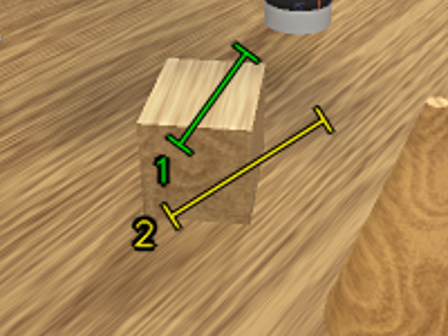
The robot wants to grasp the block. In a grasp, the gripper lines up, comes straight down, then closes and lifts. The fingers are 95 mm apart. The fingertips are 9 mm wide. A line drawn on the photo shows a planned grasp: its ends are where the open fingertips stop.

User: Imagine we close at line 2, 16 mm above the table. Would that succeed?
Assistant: No
